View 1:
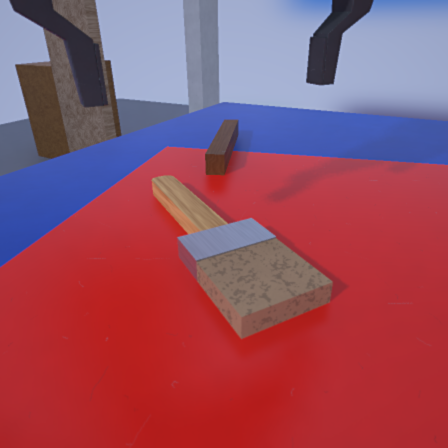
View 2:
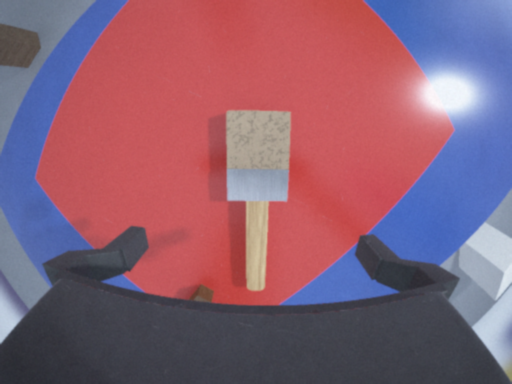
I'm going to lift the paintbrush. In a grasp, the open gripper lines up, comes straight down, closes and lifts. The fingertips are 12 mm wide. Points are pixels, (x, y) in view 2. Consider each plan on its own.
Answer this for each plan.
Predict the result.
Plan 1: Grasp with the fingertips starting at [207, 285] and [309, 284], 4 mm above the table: A finger hits the bar on the way in.
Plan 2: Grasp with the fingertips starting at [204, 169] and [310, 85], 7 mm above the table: It slips out as the fingers close.
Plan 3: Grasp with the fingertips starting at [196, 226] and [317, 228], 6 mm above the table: It's held firmly, and lifts cleanly.
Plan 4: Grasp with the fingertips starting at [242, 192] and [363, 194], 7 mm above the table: A finger hits the paintbrush on the way in.
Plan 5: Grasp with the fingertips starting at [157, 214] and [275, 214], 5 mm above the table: It's held firmly, and lifts cleanly.
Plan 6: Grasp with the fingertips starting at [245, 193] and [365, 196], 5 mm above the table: A finger hits the paintbrush on the way in.
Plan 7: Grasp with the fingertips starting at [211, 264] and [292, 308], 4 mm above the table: A finger catches its edge, and pushes it aside.
